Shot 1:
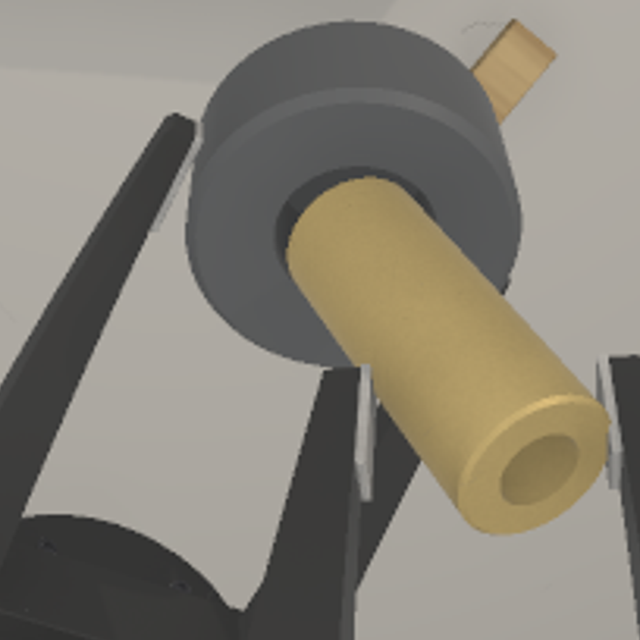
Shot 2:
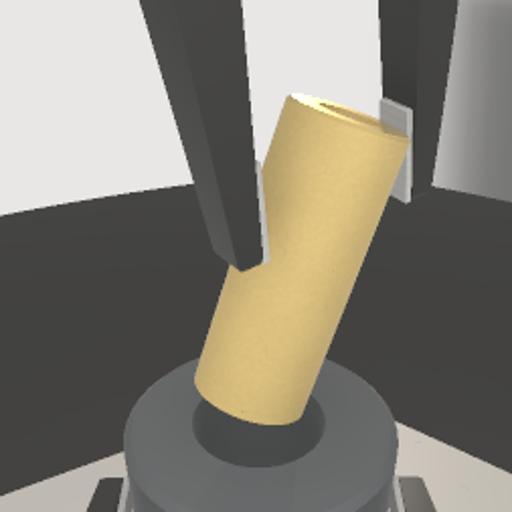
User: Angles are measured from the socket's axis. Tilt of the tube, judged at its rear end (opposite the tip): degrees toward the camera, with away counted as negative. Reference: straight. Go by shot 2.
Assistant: -11°
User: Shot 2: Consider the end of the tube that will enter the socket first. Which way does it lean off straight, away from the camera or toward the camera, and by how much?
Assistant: Toward the camera, 11°
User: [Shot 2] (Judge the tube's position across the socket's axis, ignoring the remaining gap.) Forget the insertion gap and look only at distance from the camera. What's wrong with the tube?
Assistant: Too far from the camera.
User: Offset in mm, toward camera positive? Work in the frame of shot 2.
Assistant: -2 mm
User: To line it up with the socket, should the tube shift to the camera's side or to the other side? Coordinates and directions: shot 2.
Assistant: the camera's side
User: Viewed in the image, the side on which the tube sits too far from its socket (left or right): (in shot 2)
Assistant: Left
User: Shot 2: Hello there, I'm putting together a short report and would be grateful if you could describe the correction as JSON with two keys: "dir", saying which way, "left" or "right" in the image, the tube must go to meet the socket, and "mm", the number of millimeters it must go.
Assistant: {"dir": "right", "mm": 2}
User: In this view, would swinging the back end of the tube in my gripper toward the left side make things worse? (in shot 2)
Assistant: No
